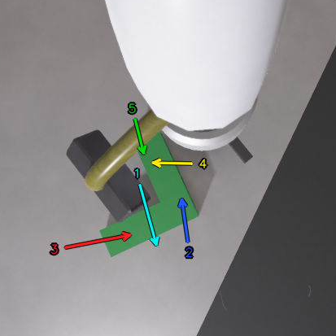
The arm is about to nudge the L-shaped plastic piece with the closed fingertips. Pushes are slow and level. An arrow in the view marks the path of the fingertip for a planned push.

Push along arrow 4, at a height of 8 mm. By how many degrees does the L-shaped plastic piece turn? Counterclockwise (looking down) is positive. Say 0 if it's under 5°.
22
